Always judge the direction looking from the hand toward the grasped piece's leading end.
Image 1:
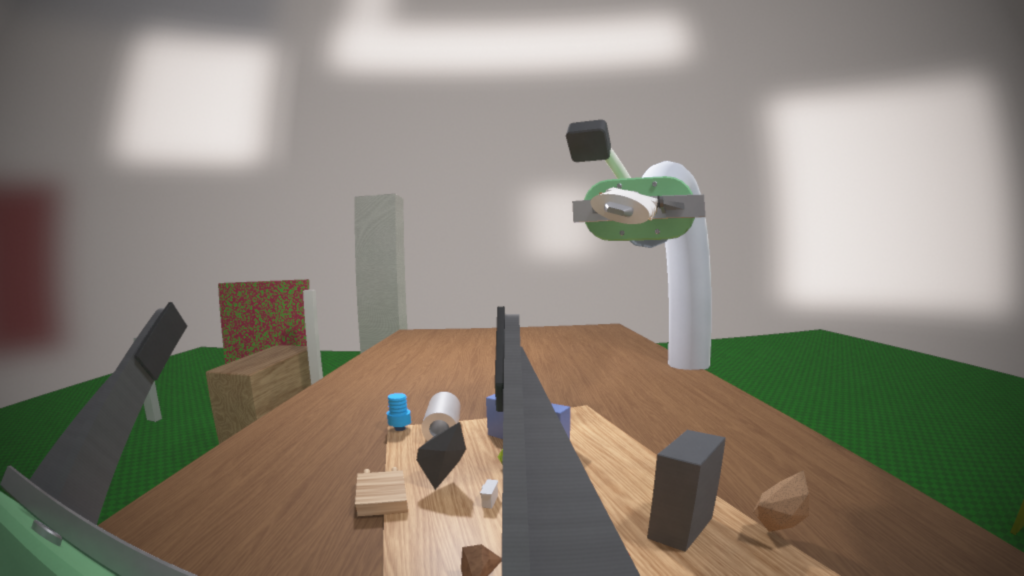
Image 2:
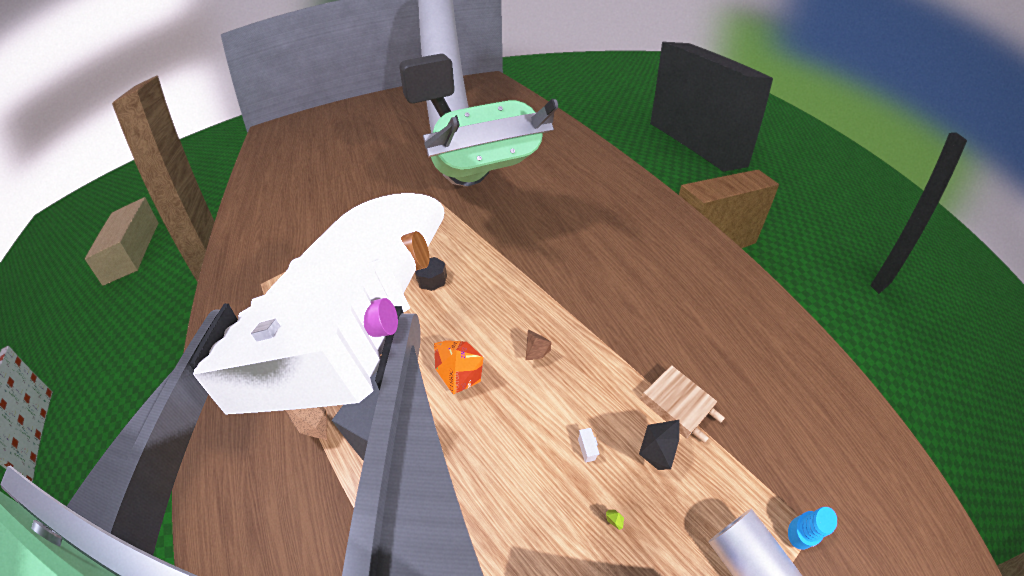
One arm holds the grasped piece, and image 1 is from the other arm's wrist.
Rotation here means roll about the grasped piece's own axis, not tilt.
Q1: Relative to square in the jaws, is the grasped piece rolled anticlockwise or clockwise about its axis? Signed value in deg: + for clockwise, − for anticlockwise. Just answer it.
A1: -17
